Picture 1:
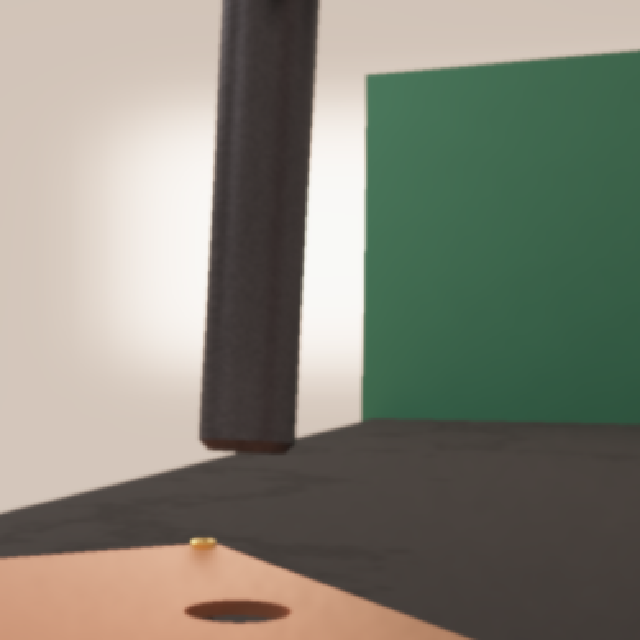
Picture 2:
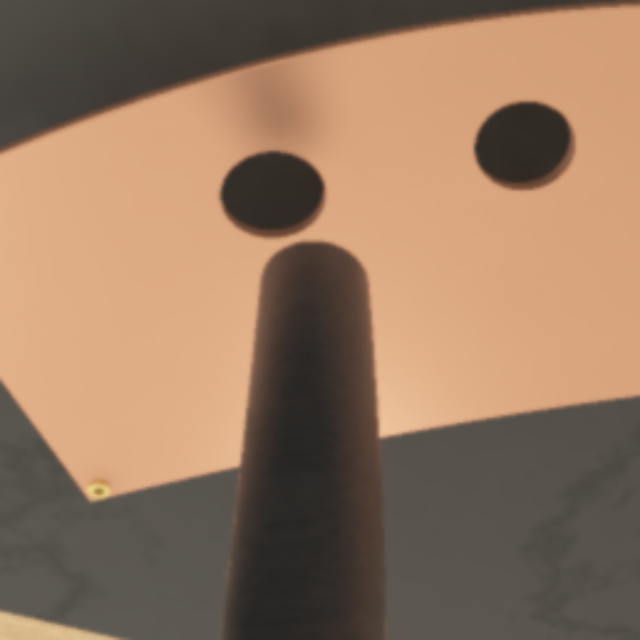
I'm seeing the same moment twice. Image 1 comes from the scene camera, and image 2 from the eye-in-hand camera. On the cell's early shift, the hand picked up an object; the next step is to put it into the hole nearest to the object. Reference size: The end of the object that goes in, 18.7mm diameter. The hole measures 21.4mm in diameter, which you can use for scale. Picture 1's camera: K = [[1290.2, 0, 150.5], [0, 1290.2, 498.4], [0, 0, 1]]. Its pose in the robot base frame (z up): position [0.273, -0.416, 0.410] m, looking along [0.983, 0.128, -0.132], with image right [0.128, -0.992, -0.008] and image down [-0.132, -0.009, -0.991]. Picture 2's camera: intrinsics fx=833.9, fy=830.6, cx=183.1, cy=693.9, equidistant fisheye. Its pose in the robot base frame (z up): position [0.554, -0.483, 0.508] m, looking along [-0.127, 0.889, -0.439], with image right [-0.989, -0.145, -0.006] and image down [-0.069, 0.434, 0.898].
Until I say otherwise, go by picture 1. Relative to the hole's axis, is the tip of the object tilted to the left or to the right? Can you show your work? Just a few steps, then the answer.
Tip at (246, 452)
50 mm back along its center line: (260, 191)
If it were straight, that would be at (246, 185)
The difference has a component of 14.2 px to the right
At about 5.31 px/mm, that's 14.2 / 5.31 = 2.7 mm
Its rear end leans asin(2.7 / 50) = 3° that way, so its tip points to the left
Answer: Left
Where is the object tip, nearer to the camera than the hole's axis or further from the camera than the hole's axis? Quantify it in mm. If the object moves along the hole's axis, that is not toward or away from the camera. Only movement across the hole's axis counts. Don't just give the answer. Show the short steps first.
Picture 1: tip at (246, 452), hole at (237, 611)
Picture 2: tip at (314, 280), hole at (273, 196)
Let g be the gap along the axis, d the offset away from picture 1's camera, and s the offset to the right in picture 1
s ≈ 1.6 mm
In picture 1 it looks 30.4 mm out along the axis: 0.98 g + 0.22 d = 30.4
In picture 2 it looks 5.0 mm across the axis (right is positive): -0.96 d + 0.28 s = 5.0
Solving: g = 32.1 mm, d = -4.7 mm
Answer: Nearer, 4.7 mm
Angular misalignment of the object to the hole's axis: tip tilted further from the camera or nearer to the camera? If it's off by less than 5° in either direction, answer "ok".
Nearer
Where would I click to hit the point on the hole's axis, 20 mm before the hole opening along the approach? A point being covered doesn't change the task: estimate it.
(237, 511)
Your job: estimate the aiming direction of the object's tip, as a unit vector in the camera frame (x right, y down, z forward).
[-0.05, 1.00, 0.02]
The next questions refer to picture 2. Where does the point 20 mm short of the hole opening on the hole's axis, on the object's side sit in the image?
(281, 247)
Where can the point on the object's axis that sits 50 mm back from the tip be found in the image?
(310, 478)
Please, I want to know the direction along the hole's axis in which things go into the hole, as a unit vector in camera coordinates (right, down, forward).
[0.01, -0.90, 0.44]
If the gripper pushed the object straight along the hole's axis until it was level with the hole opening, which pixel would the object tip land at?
(297, 192)
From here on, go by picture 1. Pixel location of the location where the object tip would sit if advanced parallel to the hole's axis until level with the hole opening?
(245, 616)
